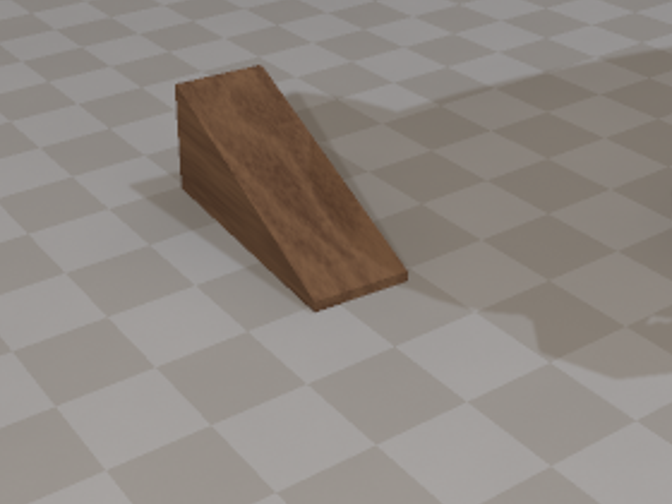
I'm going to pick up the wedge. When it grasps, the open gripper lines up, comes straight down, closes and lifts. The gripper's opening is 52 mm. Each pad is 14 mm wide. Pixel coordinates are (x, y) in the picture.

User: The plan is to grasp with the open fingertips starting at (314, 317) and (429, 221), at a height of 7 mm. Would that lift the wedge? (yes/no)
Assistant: no
